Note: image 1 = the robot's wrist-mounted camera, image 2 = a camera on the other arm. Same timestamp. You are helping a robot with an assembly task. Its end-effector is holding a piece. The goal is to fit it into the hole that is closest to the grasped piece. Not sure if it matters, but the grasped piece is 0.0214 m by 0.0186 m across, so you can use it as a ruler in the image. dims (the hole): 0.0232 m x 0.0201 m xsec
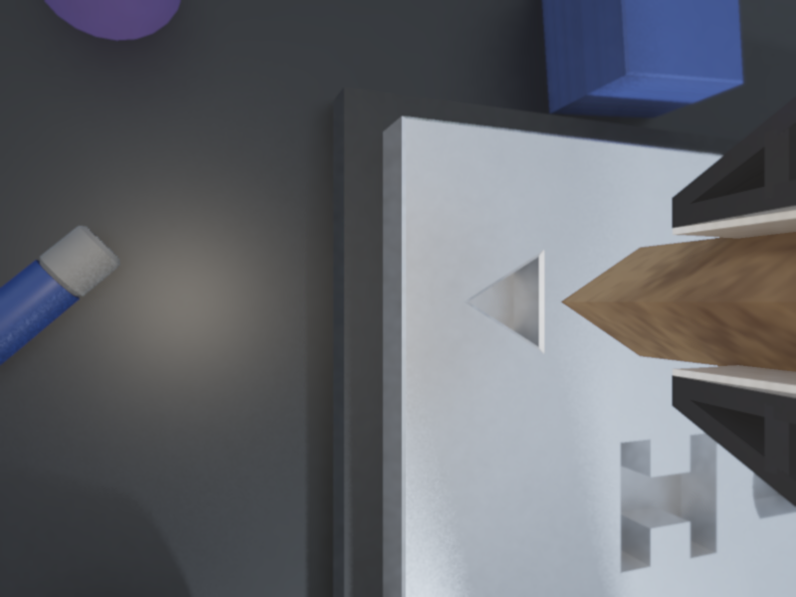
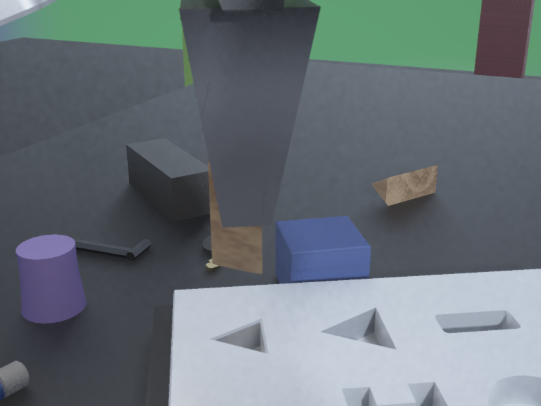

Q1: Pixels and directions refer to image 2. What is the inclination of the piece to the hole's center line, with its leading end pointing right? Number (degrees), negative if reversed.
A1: 0
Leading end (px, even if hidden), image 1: (610, 301)
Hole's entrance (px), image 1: (518, 301)
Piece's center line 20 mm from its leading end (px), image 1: (696, 301)
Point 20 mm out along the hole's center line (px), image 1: (569, 301)
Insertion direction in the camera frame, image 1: [-0.35, 0.00, 0.94]
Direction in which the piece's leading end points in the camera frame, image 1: [-0.35, 0.00, 0.94]
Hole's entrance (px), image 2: (246, 336)
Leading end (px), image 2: (244, 264)
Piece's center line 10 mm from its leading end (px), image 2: (243, 241)
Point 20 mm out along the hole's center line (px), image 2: (245, 293)
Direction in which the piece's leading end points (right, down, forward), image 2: [0.01, 0.93, 0.37]
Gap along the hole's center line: 33.3 mm
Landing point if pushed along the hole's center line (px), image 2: (245, 336)
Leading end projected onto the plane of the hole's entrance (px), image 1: (516, 301)
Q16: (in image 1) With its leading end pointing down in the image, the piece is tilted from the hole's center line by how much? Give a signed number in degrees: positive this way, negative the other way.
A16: 0
